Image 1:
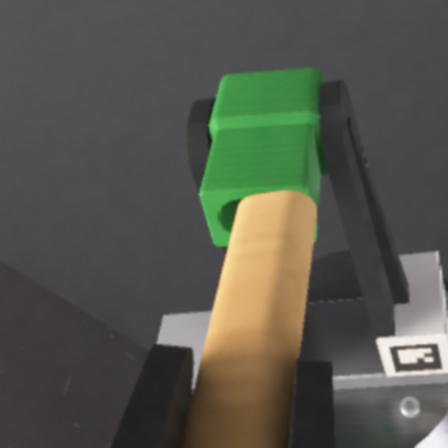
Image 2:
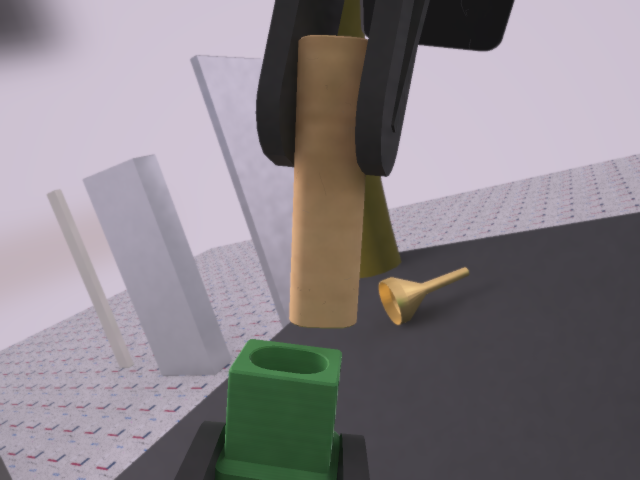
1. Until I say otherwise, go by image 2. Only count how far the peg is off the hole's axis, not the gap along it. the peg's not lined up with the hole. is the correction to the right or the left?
to the left
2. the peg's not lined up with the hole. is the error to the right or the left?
to the right
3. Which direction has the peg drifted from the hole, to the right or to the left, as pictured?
It has drifted to the right.
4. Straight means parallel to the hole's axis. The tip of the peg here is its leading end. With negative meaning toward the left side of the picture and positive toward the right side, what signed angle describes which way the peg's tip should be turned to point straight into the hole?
-3°
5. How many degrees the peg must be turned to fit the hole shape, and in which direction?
10° clockwise
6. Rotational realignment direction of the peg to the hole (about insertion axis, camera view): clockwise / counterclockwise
clockwise
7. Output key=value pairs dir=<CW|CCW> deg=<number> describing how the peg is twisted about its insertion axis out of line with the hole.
dir=CCW deg=10
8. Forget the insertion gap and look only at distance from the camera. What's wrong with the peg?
Too far from the camera.
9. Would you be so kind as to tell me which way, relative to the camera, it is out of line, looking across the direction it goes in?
Away from the camera
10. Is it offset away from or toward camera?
Away
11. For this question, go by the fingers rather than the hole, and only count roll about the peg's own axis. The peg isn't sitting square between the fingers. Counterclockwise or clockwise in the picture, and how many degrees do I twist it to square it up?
Clockwise, 22°
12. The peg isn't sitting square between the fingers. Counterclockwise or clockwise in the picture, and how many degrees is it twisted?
Counterclockwise, 22°
